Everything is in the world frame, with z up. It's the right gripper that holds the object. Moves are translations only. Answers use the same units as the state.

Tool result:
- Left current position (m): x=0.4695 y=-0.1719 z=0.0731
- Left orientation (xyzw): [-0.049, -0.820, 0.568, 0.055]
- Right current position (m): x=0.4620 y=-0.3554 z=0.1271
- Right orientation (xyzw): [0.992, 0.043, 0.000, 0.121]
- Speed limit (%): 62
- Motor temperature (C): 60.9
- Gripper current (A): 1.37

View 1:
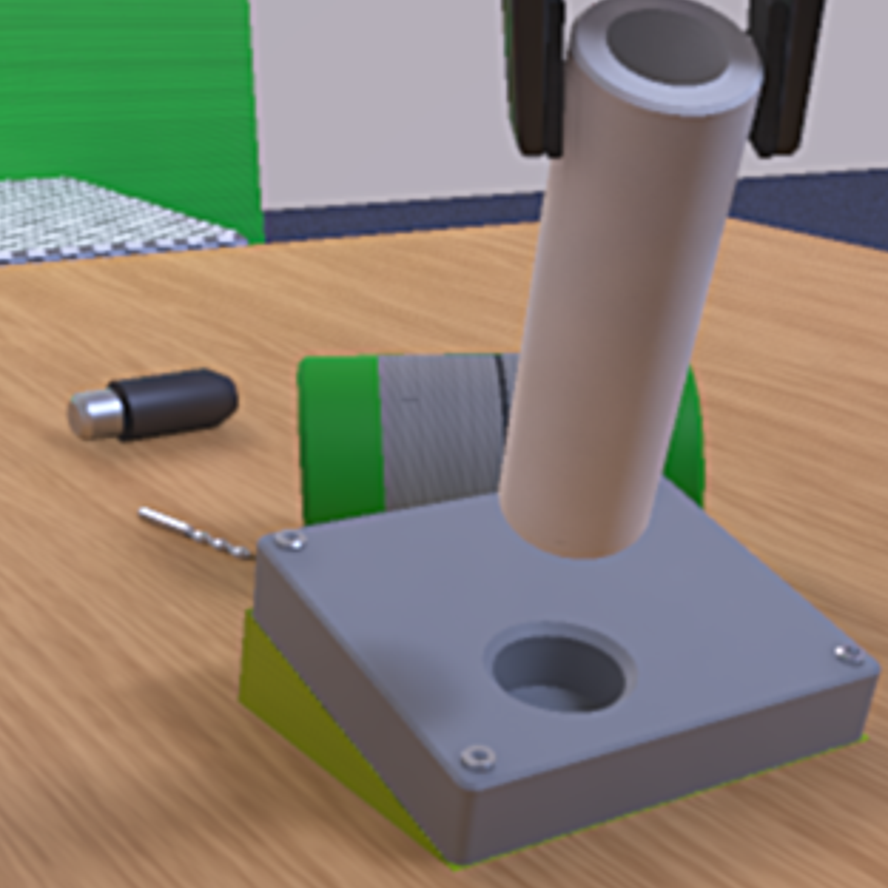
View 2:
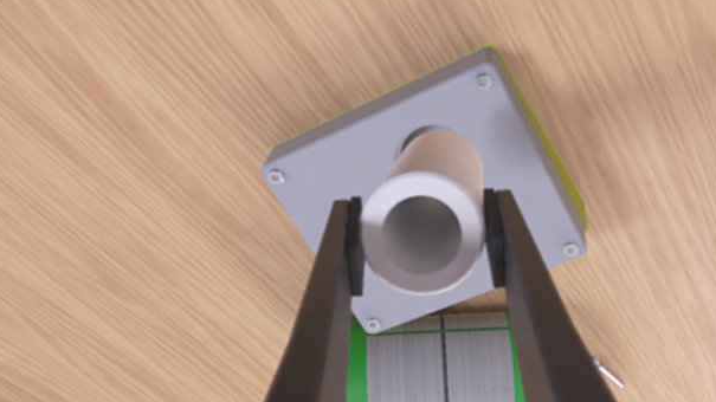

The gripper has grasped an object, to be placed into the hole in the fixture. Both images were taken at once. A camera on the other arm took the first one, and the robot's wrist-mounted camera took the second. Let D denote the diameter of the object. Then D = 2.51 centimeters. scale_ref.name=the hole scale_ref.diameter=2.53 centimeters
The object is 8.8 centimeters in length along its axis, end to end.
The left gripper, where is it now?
x=0.4695 y=-0.1719 z=0.0731

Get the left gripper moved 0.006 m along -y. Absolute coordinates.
x=0.4695 y=-0.1779 z=0.0731
